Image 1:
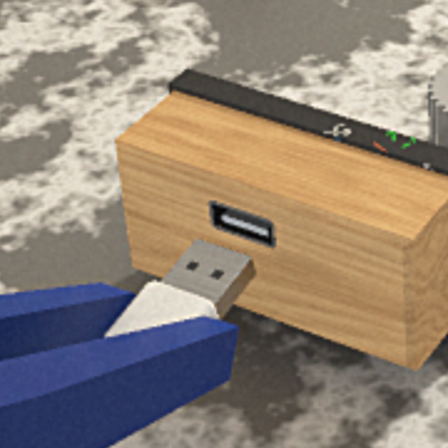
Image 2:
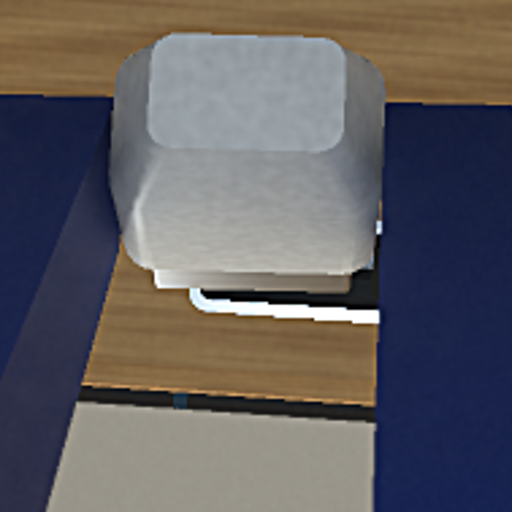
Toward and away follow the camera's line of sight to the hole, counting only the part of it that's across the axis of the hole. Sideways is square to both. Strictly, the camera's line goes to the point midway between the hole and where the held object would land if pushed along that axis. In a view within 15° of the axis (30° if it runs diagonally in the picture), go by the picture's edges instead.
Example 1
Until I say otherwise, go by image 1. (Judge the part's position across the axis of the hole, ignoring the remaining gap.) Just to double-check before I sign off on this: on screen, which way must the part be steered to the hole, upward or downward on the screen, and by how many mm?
Upward, 2.0 mm

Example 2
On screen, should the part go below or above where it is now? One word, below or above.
above

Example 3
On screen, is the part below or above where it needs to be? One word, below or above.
below

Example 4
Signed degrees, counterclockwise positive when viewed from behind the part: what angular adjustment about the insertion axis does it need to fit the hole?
-3

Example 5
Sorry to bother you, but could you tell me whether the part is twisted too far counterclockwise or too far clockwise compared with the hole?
Counterclockwise

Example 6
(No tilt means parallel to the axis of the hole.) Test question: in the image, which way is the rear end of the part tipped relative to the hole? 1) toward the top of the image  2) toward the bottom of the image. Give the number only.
2

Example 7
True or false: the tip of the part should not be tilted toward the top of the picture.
True

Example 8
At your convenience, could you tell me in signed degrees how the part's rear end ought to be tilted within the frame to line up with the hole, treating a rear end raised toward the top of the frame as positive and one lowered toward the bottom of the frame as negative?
+6°

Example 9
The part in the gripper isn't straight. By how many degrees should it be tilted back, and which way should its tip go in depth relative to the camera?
9°, tip away from the camera

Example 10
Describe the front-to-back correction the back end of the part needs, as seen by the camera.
Leaning toward the camera

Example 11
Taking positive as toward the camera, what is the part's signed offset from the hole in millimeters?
+1.7 mm

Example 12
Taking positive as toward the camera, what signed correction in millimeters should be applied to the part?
-1.7 mm

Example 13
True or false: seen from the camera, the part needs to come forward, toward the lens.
False
